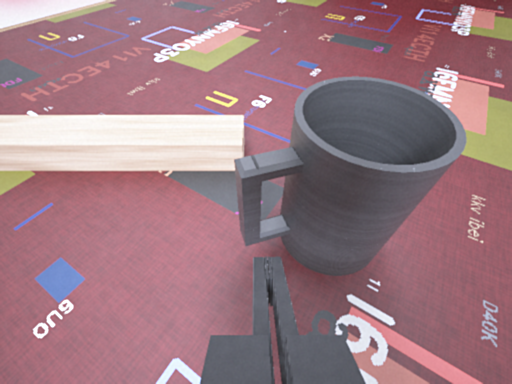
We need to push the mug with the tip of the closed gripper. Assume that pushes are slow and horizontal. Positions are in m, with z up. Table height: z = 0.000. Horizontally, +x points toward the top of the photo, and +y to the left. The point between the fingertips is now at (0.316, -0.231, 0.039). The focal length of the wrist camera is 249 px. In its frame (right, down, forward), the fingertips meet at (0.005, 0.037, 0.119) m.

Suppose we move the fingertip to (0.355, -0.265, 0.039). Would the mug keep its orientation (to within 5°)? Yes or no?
Yes

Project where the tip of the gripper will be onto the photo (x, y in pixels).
(323, 203)
